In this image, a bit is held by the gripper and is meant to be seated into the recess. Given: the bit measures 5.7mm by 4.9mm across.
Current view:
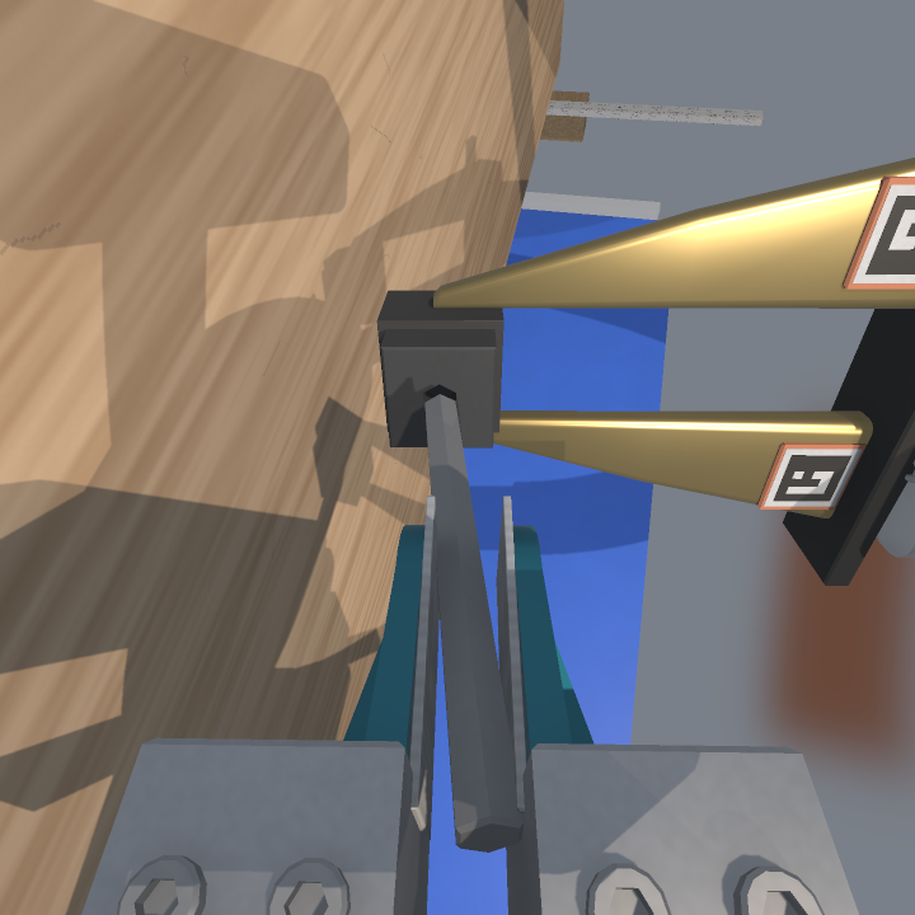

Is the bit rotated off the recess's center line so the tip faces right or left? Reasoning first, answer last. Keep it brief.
Tip at x=440, y=408
50 mm back along its center line: x=471, y=681
If it were straight, that would be at x=415, y=683
The difference has a component of 55.4 px right
At about 11.0 px/mm, that's 55.4 / 11.0 = 5.0 mm
Its rear end leans asin(5.0 / 50) = 6° that way, so its tip points left
Final answer: left

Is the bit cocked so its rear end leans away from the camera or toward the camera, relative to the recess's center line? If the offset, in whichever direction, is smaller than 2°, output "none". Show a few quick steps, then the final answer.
If it were straight, the bit would be seen about 30° from end-on
It's seen about 30° from end-on
Its rear end leans 30 - 30 = 0°
Final answer: none

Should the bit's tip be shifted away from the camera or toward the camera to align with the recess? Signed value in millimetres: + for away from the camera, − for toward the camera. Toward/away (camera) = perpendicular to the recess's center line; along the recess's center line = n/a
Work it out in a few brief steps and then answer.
Tip at x=440, y=408, recess at x=439, y=401
Gap along the axis ≈ 4.5 mm
Pushed straight in, it lands at x=441, y=395
Its miss has a component of 6.0 px toward the camera
Scale that way ≈ 5.13 px/mm
Offset = 6.0 / 5.13 = 1.2 mm
Final answer: 1.2
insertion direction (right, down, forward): [0.02, -0.57, 0.82]
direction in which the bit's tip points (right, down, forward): [-0.08, -0.57, 0.82]
